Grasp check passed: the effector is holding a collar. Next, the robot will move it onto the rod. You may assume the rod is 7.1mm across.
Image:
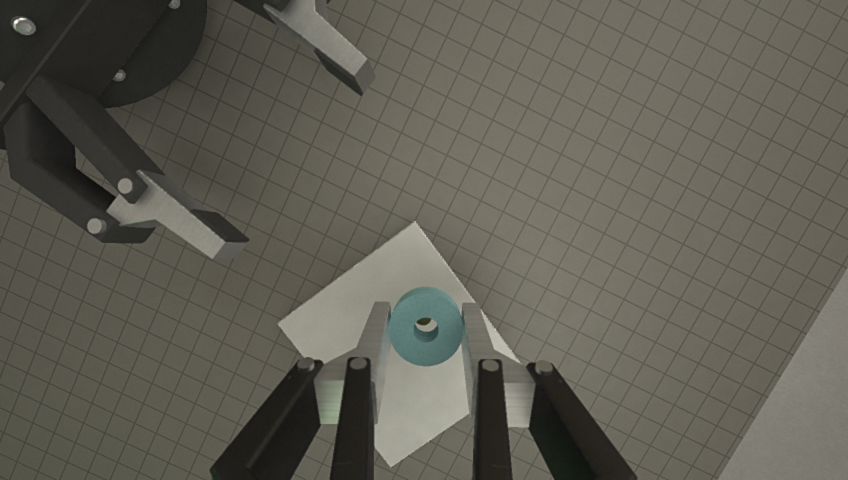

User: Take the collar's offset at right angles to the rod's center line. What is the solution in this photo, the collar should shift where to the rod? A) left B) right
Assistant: A
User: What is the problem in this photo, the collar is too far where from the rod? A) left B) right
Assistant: B
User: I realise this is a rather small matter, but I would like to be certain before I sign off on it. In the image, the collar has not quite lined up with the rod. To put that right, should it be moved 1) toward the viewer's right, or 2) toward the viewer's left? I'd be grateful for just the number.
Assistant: 2
